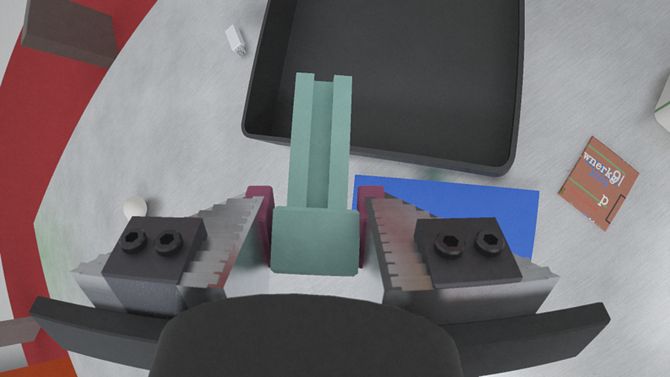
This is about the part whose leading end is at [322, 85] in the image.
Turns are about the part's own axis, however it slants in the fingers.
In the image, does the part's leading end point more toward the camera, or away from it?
Away
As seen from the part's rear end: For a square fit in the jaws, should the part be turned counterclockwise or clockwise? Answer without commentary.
Counterclockwise
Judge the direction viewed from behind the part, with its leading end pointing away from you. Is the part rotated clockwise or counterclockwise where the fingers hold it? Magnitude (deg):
Clockwise, 5°
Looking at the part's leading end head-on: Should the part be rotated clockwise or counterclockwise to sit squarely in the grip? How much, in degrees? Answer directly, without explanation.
Clockwise, 5°
